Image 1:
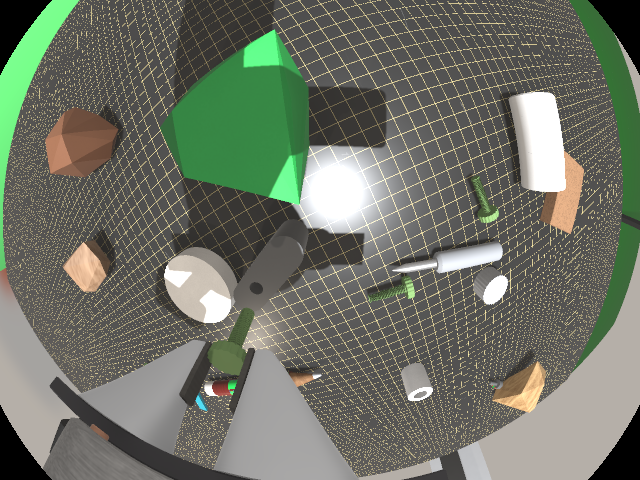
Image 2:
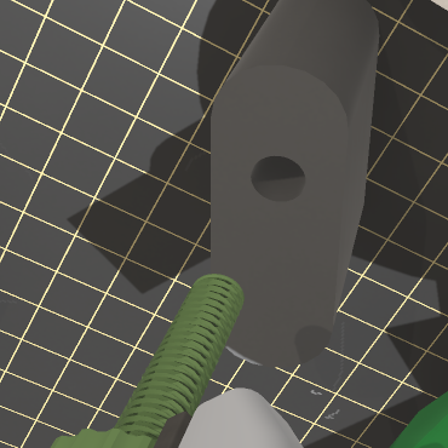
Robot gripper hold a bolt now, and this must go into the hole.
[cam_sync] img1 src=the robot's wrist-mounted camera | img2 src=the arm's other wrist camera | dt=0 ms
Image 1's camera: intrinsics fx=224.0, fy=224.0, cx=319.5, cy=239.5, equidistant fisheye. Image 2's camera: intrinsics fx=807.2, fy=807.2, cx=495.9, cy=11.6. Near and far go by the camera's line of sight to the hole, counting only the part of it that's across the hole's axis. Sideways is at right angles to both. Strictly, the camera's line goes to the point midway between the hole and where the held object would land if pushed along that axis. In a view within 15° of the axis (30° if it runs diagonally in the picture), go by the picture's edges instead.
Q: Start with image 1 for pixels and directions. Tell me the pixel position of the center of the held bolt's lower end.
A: (248, 312)
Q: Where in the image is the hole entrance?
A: (256, 288)
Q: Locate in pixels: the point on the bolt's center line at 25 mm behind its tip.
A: (229, 357)
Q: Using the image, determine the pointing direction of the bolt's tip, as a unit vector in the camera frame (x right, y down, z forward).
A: [0.02, -0.37, 0.93]
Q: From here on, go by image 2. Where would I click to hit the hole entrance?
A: (278, 179)
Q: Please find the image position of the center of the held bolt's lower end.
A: (218, 294)
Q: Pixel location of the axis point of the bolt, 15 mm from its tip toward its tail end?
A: (162, 407)
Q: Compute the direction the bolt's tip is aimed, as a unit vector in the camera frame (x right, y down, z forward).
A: [0.02, -0.37, 0.93]
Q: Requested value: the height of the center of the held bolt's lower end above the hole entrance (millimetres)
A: 20.0 mm
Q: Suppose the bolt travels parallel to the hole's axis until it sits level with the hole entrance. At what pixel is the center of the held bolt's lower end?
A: (266, 186)
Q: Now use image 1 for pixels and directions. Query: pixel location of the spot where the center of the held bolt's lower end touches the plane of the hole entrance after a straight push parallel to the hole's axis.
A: (260, 288)
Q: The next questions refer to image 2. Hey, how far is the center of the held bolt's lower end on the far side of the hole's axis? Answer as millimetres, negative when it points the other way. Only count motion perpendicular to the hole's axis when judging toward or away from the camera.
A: +1.7
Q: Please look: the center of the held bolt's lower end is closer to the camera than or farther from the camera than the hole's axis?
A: farther
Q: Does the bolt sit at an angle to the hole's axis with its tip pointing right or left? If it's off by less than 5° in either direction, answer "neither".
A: neither
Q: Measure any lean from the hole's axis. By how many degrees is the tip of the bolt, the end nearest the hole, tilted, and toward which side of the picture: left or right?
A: 2° to the right
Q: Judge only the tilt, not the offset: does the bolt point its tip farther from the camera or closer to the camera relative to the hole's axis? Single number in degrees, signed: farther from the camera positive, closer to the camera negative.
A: +1
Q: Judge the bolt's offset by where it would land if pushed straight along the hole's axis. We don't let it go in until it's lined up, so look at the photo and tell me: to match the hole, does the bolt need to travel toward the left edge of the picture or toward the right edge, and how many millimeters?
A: Toward the right edge, 1.0 mm
